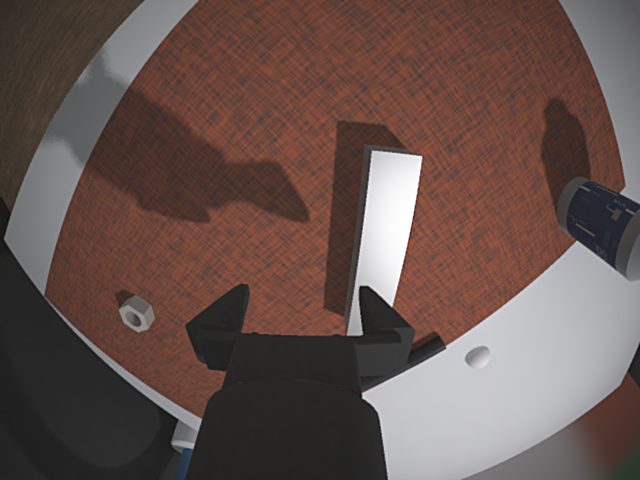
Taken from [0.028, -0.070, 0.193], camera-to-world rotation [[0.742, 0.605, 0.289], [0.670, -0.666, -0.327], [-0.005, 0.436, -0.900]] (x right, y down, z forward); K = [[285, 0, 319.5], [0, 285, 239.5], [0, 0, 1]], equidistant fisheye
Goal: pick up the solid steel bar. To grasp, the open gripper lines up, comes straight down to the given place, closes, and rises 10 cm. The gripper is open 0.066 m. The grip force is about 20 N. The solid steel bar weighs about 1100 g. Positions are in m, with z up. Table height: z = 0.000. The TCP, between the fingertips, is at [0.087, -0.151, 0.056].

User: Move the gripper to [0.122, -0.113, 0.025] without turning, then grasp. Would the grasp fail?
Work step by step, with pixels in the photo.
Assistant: Open fingertips: [332, 257] and [424, 257]
Their height above the table: 0.025 m
Way in: clear.
The fingers overlap it by 0.005 m from their tips.
Width at the pads: 0.031 m
Once gripped, the pads press on it head-on.
Weight: about 1100 g
Center of mass: [376, 253], 0.002 m horizontally from the middle of where it's gripped
The pads can hold that.
Answer: No
